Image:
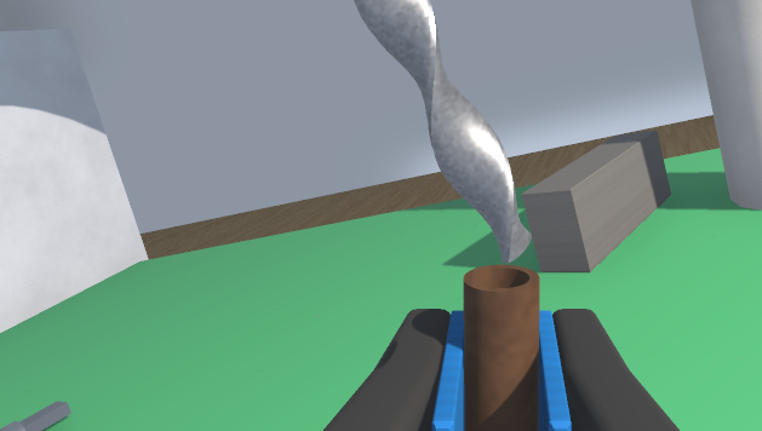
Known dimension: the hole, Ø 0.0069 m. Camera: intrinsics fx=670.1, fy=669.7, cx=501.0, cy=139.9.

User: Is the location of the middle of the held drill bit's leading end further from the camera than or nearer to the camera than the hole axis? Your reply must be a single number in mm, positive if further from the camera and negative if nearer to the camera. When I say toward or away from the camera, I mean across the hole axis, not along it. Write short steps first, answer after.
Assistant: Leading end at (516,247), hole at (501,277)
Gap along the axis ≈ 8.8 mm
Pushed straight in, it lands at (516,333)
Its miss has a component of 54.7 px nearer to the camera
Scale that way ≈ 3.58 px/mm
Offset = 54.7 / 3.58 = 15.3 mm
=> -15.3
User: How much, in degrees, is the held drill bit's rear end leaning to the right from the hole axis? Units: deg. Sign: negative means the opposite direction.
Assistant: -26
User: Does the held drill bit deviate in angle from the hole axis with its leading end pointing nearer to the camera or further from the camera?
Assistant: Further
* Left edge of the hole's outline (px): (473,277)
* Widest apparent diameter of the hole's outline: 56 px
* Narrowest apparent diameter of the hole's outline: 20 px
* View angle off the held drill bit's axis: 71 deg
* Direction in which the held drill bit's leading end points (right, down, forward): [0.44, 0.88, 0.18]
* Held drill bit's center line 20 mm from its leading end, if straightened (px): (517,38)
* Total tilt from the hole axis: 26 deg
